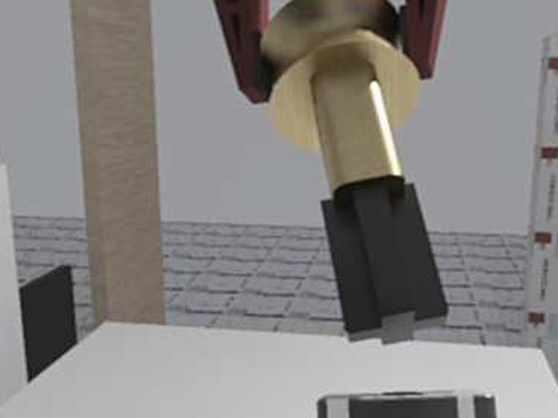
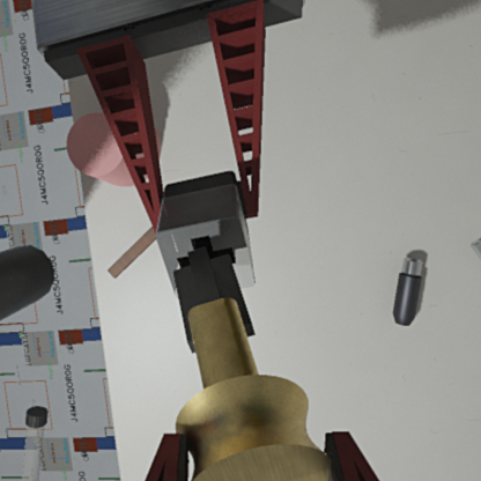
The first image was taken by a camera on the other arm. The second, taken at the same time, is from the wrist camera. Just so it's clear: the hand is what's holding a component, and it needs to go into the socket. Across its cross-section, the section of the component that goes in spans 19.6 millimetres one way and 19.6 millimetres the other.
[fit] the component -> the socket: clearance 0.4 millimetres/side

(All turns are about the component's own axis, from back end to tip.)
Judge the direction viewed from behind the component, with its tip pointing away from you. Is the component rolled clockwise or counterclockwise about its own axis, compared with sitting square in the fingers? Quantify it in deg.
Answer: Counterclockwise, 10°
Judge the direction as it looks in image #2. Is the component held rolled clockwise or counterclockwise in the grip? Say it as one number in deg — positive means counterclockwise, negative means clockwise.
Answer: 10
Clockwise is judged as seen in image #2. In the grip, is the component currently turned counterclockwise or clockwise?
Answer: Counterclockwise
